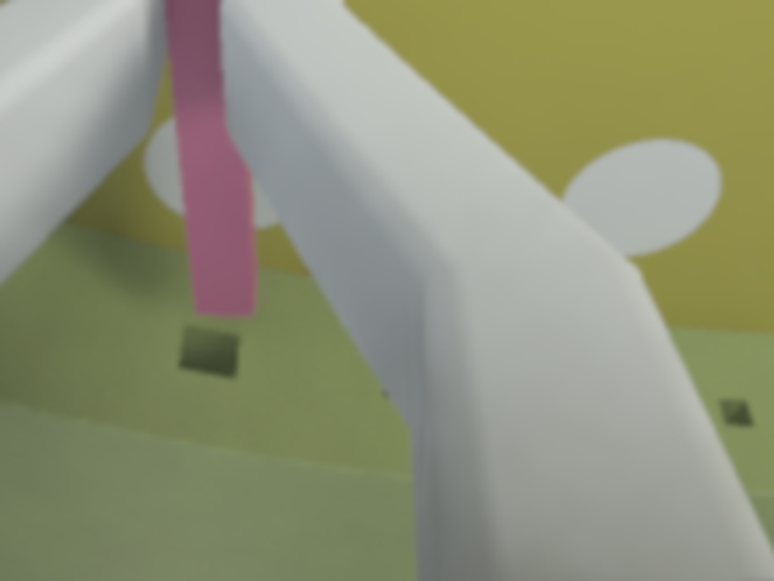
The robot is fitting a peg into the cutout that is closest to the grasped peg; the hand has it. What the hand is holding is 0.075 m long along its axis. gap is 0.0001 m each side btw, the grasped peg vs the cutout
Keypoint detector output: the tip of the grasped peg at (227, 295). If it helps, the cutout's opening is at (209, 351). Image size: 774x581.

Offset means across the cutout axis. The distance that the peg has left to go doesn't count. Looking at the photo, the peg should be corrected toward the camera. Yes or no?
Yes
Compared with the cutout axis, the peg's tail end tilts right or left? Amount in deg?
16° left
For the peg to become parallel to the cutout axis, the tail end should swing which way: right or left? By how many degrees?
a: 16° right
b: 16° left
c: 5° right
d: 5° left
a
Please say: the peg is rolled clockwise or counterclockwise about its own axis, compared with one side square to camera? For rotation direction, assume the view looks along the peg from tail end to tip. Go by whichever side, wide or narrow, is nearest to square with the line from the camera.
clockwise
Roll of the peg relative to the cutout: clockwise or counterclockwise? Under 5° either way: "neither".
neither
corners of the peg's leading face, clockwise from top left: (201, 273), (257, 275), (254, 317), (195, 314)
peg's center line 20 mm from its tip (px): (217, 181)
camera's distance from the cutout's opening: 14.9 cm
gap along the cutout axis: 8.4 mm
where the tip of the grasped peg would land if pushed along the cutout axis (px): (212, 333)
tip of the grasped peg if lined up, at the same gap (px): (224, 313)
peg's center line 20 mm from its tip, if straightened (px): (266, 190)
